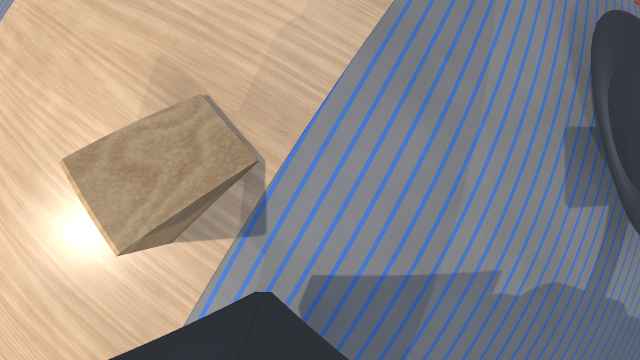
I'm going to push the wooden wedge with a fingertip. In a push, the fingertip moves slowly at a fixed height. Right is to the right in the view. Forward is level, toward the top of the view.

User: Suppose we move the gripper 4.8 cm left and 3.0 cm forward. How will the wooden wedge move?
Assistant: It slides, and turns clockwise by about 30° (seen from above).
